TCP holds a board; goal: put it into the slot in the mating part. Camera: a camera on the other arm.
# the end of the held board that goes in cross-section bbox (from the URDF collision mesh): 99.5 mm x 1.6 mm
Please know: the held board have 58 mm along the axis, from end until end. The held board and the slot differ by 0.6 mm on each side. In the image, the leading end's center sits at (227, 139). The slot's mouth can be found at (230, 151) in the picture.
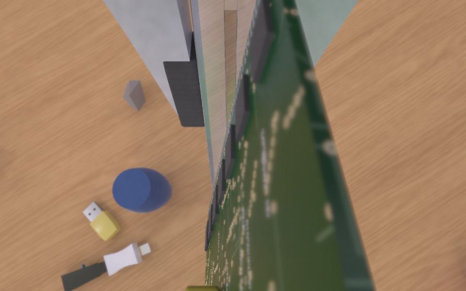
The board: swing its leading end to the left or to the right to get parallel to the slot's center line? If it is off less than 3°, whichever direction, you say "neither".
neither
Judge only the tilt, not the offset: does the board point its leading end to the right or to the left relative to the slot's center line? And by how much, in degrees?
0°
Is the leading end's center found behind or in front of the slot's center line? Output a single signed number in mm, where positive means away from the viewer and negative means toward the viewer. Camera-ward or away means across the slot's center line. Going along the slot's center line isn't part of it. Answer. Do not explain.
-13.8
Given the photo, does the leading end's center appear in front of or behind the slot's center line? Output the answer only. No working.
in front
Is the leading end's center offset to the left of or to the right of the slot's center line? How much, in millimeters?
left, 1.2 mm
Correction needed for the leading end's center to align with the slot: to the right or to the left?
right
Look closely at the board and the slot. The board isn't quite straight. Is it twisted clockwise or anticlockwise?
clockwise
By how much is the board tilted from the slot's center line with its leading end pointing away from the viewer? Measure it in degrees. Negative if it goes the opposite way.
1
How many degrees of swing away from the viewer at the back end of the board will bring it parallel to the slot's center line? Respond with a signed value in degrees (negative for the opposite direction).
1
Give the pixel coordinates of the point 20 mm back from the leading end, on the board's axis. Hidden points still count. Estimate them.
(226, 202)
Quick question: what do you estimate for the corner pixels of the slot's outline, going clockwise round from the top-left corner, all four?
(224, 17), (237, 17), (233, 207), (227, 207)
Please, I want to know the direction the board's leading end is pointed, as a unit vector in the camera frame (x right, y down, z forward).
[0.00, -0.80, 0.60]
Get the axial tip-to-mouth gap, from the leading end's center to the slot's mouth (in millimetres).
4.9 mm
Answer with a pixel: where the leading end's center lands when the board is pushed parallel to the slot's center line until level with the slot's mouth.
(227, 126)
